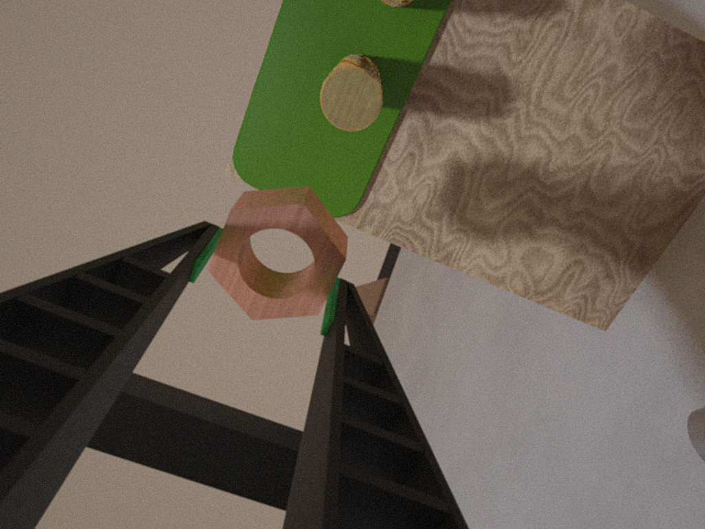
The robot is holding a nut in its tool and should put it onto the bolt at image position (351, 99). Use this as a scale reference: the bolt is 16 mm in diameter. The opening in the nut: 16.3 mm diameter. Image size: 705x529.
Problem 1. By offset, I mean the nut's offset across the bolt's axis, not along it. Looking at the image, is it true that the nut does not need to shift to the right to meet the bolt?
No

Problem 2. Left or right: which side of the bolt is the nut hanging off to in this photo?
left

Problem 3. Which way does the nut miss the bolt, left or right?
left

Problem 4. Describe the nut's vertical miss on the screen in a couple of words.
Too far down
